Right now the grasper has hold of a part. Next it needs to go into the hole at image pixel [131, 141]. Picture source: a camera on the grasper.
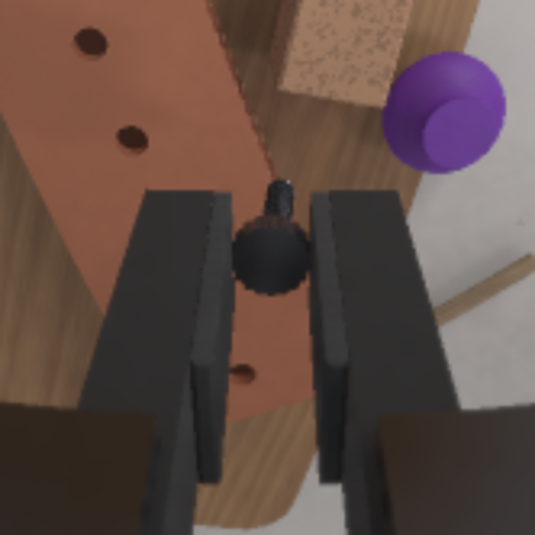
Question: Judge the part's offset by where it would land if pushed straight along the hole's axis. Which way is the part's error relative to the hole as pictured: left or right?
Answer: Right

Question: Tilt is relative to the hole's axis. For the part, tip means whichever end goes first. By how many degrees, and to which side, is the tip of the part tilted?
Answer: 9° to the right

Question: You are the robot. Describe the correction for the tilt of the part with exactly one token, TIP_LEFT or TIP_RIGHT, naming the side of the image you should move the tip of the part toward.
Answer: TIP_LEFT

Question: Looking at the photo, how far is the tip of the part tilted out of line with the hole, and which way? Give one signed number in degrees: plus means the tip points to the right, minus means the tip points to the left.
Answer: 9°

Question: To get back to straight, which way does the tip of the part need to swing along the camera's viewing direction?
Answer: Toward the camera
